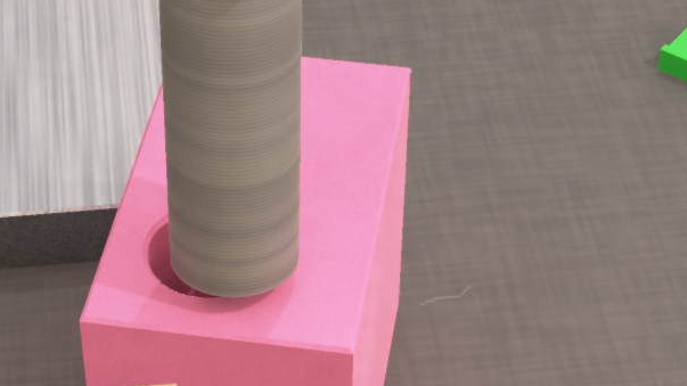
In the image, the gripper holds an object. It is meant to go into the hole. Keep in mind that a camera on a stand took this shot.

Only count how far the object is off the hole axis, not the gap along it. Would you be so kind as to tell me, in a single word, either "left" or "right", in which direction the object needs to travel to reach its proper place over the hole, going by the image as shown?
left
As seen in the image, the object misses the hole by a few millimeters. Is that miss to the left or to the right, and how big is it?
To the right, 3.5 mm
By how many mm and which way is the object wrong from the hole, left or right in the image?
3.5 mm right
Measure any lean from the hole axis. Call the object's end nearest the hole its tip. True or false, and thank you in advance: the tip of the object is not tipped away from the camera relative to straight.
True
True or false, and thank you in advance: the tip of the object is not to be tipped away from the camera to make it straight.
False
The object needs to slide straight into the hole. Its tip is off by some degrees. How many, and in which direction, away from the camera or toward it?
5 degrees, toward the camera.
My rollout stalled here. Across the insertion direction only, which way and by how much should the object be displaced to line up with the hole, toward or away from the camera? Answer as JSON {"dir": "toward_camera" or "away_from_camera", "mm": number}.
{"dir": "away_from_camera", "mm": 5.4}
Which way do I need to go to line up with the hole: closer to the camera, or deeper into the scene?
Deeper into the scene.
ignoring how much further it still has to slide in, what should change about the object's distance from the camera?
make it farther
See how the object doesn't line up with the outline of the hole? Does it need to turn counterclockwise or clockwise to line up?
counterclockwise
